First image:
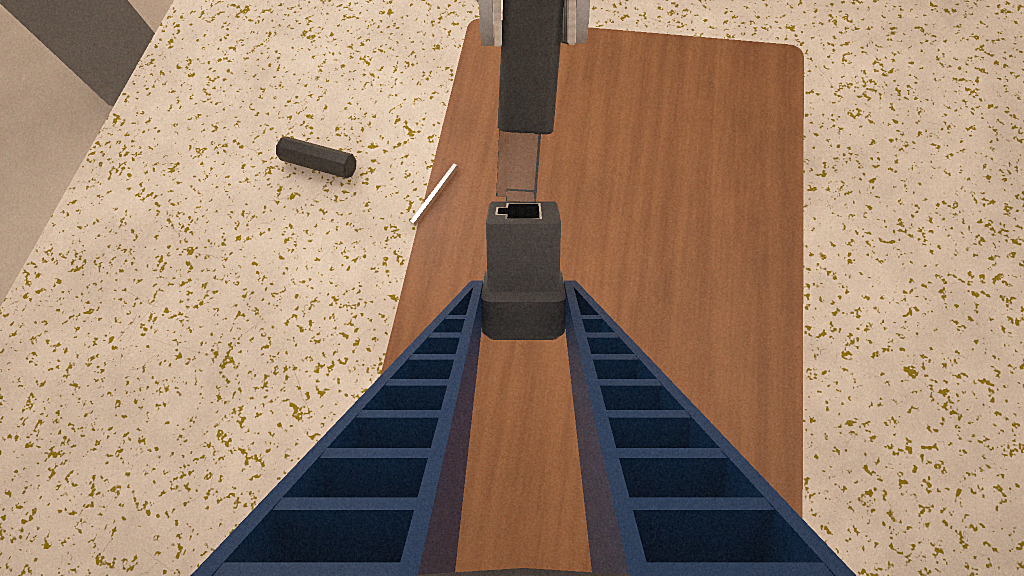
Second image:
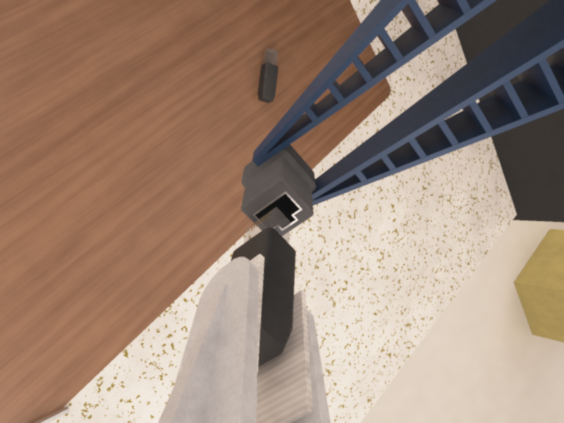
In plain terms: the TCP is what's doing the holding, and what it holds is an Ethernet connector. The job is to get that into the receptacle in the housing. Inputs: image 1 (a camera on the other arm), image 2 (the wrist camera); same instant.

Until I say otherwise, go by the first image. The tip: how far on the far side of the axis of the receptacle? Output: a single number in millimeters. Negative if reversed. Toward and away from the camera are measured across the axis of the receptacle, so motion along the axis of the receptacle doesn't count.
3.8

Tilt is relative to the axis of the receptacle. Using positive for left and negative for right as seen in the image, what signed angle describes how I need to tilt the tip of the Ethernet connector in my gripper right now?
-4°

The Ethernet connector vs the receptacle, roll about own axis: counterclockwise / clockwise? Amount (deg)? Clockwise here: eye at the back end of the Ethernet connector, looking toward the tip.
Counterclockwise, 1°

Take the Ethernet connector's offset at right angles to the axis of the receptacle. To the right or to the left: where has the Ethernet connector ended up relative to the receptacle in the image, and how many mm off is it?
To the left, 0.6 mm

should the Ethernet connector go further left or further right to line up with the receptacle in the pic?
further right
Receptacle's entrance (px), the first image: (523, 210)
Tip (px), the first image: (520, 195)
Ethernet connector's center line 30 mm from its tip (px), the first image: (529, 53)
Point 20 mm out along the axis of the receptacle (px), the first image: (523, 118)
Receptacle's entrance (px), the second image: (277, 212)
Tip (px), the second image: (268, 224)
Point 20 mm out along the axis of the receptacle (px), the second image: (275, 252)
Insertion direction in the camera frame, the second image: [0.01, -0.52, 0.85]
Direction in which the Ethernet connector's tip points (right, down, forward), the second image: [0.05, -0.48, 0.88]
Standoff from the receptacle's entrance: 2.5 mm
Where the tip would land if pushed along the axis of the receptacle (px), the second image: (269, 220)
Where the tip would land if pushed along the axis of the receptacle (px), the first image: (520, 206)

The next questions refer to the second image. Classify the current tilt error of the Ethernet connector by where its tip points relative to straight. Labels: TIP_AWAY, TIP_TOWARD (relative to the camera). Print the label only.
TIP_AWAY
